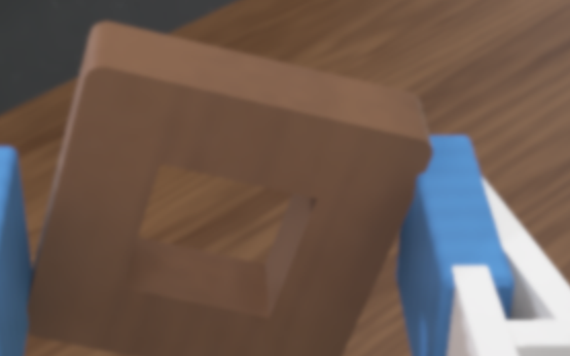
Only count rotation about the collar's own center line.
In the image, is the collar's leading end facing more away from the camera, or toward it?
away
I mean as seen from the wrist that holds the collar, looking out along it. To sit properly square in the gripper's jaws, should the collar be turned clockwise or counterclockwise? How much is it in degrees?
counterclockwise, 17°
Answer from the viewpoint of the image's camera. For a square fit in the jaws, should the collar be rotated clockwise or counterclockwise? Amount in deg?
counterclockwise, 17°
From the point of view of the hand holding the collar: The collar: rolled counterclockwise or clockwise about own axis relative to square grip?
clockwise
